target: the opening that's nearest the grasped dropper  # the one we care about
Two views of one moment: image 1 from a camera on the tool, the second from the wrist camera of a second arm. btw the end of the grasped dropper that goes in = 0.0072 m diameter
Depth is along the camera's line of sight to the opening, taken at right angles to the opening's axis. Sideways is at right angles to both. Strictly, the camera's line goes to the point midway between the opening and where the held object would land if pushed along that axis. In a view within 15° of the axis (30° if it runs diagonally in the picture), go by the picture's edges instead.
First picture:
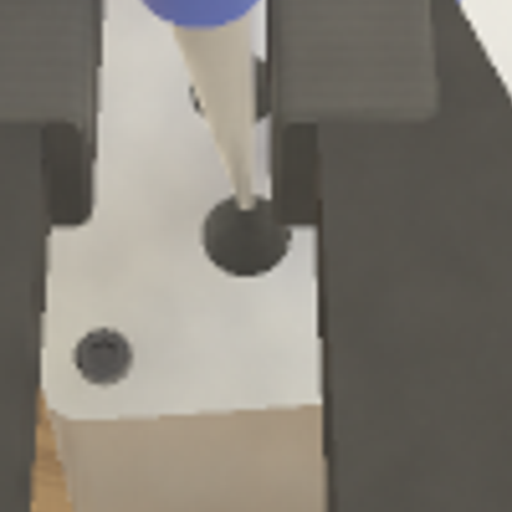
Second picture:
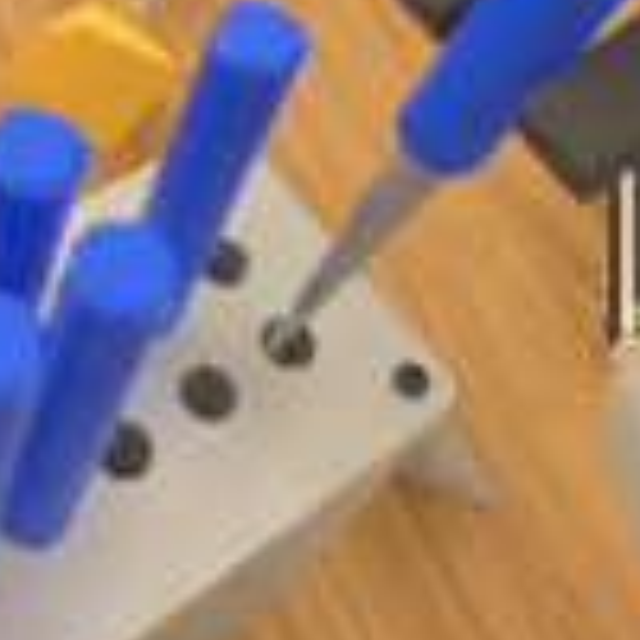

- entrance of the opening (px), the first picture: (246, 235)
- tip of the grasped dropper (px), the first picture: (246, 202)
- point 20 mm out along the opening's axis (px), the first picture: (249, 164)
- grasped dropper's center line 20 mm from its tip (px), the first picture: (232, 129)
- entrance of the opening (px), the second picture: (288, 342)
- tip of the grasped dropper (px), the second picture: (270, 350)
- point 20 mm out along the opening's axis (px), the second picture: (334, 268)
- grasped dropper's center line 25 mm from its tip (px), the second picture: (336, 267)
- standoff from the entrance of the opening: 0 mm
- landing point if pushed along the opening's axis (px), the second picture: (270, 351)
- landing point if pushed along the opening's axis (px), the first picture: (246, 203)

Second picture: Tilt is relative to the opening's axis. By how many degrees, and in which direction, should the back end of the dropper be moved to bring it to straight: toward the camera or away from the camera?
2°, away from the camera

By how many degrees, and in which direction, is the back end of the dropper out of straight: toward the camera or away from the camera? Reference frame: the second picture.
2°, toward the camera

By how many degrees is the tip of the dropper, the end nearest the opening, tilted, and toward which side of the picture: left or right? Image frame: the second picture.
3° to the left

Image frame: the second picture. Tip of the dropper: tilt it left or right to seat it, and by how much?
Right by 3°

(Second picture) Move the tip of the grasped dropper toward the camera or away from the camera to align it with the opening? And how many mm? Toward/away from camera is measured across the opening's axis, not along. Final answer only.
3 mm away
